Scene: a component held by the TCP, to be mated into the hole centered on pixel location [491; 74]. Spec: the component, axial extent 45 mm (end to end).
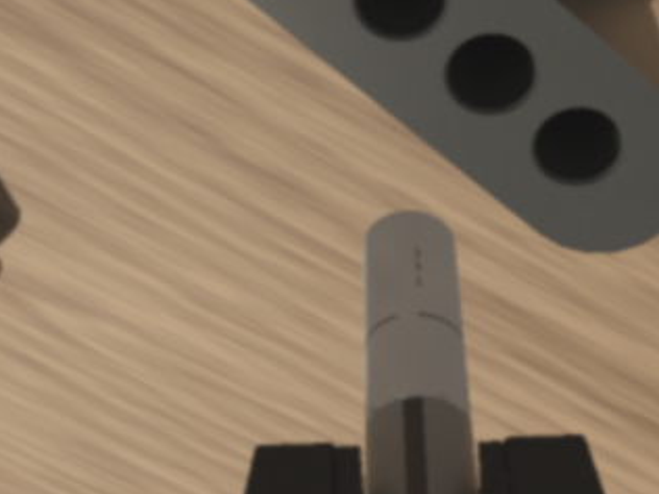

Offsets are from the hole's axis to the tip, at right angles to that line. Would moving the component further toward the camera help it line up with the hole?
Yes

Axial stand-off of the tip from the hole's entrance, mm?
29 mm

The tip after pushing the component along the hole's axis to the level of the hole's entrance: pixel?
(401,104)

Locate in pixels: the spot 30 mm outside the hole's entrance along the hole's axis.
(515,216)

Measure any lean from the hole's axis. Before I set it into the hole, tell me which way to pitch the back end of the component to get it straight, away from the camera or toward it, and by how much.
Toward the camera by 5°

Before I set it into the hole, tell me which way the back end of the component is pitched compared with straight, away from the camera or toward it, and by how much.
Away from the camera by 5°

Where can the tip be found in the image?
(408,243)

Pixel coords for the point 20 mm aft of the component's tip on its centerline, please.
(416,383)

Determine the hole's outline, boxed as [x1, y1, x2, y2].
[447, 35, 536, 111]
